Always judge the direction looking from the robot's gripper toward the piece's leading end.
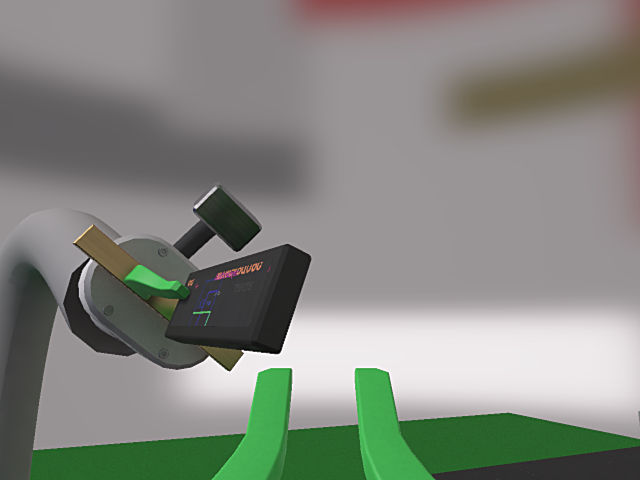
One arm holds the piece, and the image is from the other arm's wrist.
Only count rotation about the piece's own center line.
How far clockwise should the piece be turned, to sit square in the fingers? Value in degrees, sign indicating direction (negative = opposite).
-18
